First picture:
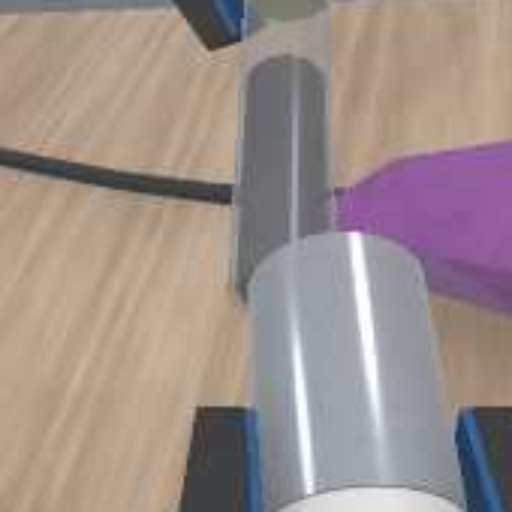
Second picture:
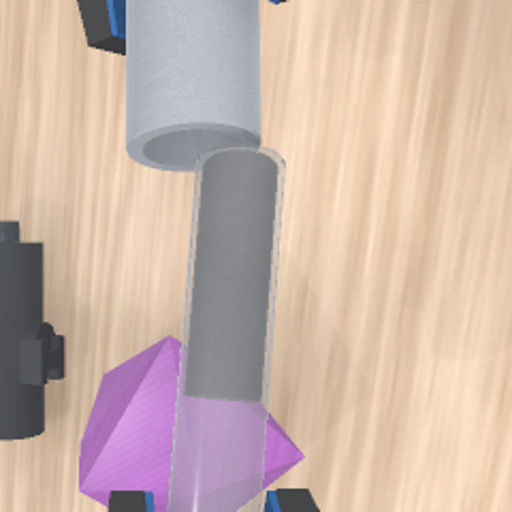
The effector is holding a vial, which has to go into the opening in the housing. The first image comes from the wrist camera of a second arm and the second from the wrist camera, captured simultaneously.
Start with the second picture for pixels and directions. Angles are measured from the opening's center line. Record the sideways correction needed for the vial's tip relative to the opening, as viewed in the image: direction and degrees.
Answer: Left, 5°

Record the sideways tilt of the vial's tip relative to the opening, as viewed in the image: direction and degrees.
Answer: Right, 5°

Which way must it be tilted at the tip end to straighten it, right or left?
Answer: left

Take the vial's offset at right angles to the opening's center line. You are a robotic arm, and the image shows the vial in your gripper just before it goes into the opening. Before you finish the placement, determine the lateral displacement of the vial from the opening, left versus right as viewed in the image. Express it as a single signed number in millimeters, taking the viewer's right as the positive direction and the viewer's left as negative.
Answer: +9.1 mm
